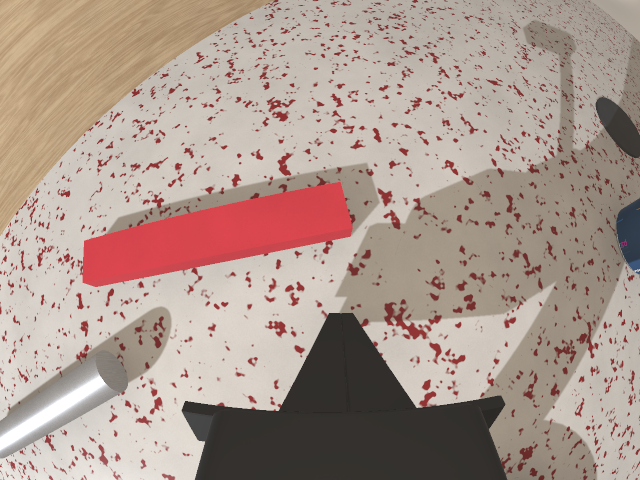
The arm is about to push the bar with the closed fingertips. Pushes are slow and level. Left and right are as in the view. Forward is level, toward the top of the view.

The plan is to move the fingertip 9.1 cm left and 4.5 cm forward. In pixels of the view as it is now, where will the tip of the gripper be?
(193, 244)

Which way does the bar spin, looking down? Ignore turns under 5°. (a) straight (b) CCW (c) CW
a

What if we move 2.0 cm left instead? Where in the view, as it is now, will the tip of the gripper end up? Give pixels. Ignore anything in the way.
(305, 320)
